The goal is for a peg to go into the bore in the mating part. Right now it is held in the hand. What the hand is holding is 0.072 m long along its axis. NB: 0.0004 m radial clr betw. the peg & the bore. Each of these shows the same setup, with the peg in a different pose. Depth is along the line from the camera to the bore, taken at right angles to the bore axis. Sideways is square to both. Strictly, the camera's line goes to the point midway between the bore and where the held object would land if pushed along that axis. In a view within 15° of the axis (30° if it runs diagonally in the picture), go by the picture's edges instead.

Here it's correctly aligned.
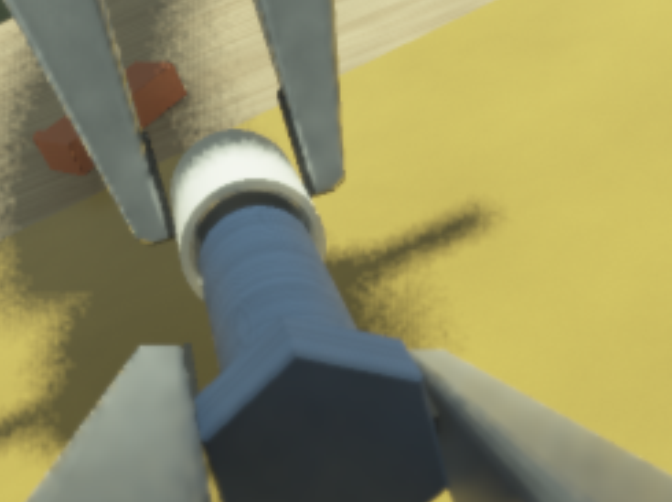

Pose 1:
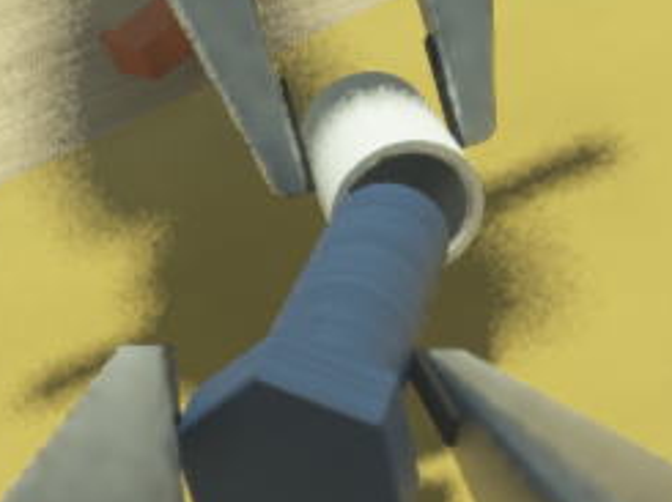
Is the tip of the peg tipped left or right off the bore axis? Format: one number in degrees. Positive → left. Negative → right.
-18
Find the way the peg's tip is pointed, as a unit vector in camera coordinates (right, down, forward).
[0.35, -0.47, 0.81]

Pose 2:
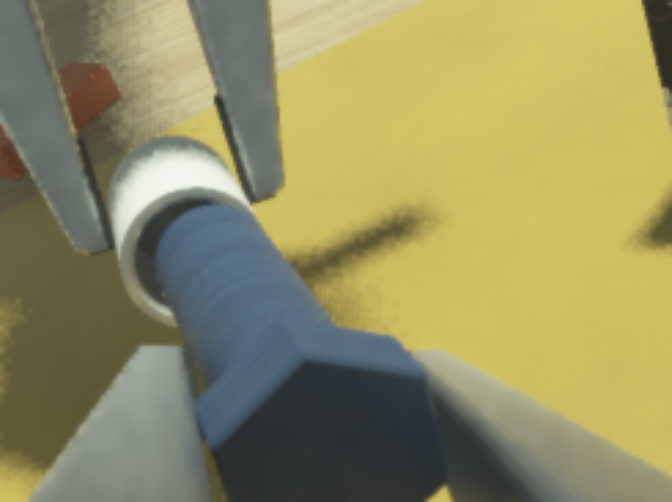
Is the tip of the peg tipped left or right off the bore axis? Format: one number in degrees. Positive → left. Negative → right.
+3
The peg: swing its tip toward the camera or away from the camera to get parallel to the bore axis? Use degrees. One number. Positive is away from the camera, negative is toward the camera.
+1
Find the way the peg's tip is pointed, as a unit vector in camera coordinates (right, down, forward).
[-0.13, -0.39, 0.91]

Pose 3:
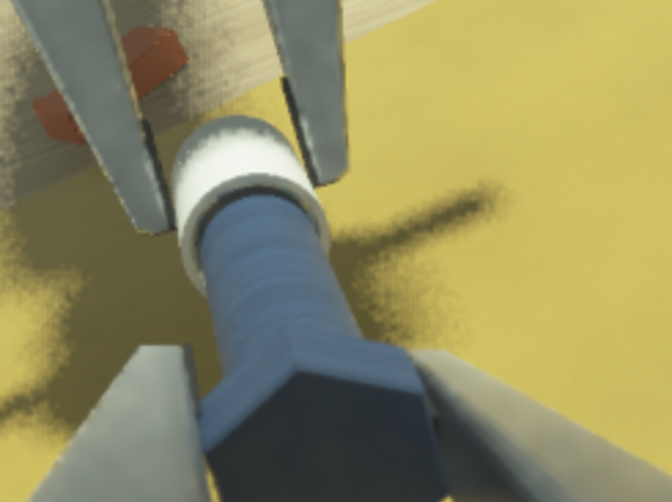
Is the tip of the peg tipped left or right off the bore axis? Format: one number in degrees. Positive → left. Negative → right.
0
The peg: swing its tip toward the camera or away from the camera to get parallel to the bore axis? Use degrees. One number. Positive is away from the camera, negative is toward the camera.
0
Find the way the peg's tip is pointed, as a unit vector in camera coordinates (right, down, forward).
[-0.01, -0.43, 0.90]

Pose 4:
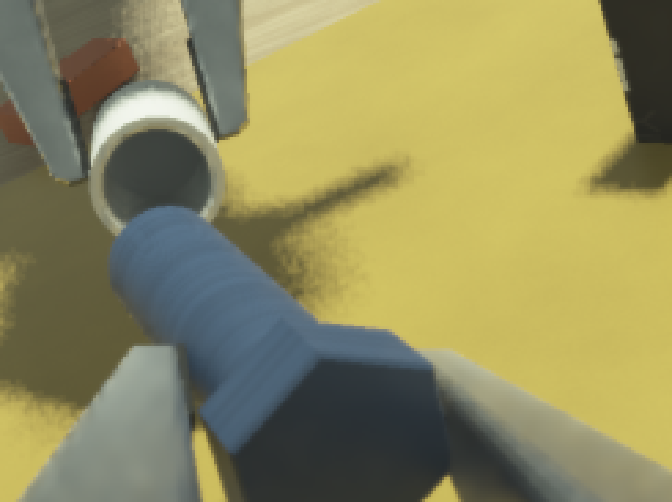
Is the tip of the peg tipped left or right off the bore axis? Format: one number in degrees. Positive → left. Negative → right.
+15
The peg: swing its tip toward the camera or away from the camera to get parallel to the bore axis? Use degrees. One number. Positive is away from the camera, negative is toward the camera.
+3
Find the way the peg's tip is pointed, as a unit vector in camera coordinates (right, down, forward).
[-0.27, -0.38, 0.89]

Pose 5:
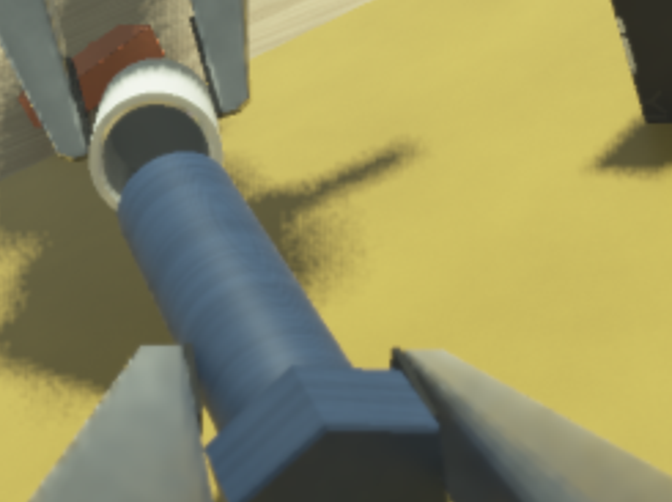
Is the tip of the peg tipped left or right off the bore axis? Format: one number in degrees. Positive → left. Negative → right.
+16
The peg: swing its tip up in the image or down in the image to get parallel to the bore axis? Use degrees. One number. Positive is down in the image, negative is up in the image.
+15
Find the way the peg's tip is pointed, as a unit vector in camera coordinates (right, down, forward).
[-0.25, -0.59, 0.77]

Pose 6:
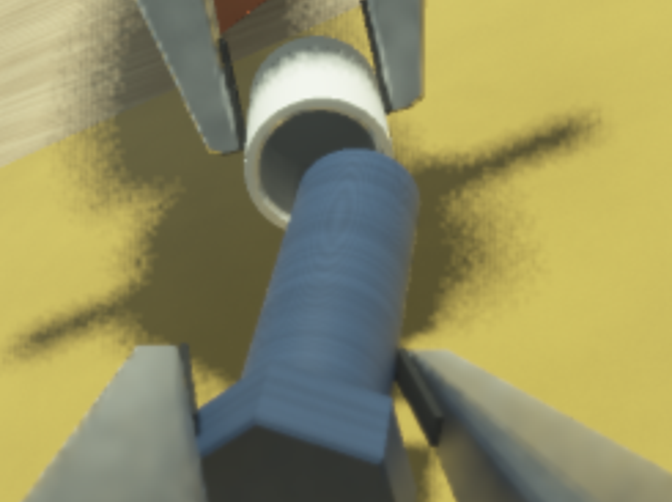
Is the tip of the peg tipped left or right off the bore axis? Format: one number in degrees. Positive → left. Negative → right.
-10
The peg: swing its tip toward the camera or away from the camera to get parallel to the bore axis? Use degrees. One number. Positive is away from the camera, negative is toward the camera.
+7
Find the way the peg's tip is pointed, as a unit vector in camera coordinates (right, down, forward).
[0.27, -0.61, 0.75]

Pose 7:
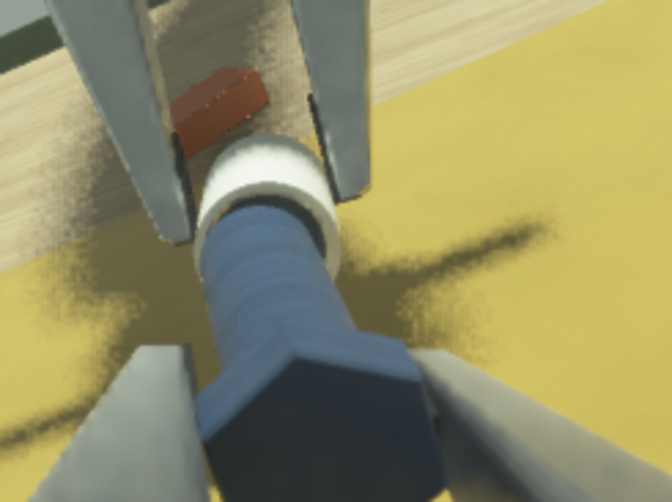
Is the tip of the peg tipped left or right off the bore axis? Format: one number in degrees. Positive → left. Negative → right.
+7
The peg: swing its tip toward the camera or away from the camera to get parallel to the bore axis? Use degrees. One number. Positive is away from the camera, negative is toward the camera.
+1
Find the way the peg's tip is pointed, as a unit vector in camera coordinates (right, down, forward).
[-0.01, -0.38, 0.92]
